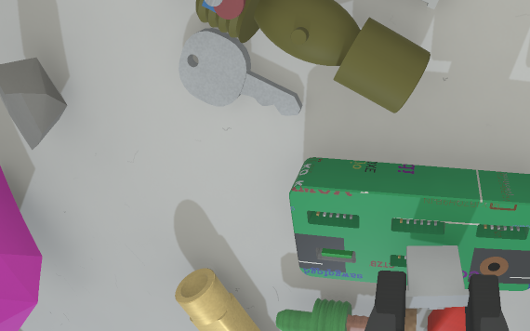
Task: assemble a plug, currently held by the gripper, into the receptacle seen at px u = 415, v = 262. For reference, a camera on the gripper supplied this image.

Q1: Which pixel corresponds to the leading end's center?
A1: (431, 250)
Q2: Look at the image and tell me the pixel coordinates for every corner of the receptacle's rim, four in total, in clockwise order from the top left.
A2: (390, 254), (440, 258), (439, 269), (389, 265)
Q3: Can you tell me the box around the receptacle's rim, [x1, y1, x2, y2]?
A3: [389, 254, 440, 269]
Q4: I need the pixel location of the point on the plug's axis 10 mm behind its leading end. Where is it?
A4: (434, 275)
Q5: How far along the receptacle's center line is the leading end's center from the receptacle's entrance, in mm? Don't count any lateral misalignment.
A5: 1.9 mm
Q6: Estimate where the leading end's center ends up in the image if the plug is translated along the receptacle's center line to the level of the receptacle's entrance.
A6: (431, 246)
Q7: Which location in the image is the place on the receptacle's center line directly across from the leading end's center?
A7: (414, 266)
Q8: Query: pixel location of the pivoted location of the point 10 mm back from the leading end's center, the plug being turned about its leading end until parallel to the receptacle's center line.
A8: (431, 275)
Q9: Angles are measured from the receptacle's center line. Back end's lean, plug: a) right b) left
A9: a
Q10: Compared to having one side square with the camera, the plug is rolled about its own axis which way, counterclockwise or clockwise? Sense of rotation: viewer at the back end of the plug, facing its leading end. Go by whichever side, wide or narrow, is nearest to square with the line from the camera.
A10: Clockwise
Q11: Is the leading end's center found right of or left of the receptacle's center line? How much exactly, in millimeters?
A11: 4.9 mm right
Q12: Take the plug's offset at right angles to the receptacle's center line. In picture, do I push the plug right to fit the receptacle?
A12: No
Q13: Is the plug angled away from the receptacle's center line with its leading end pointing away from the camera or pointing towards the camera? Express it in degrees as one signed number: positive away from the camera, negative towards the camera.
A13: -2
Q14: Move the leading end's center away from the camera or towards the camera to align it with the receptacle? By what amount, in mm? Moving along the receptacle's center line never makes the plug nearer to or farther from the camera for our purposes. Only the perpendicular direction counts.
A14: 7.0 mm away
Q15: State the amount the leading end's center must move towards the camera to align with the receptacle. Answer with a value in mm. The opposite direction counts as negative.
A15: -7.0
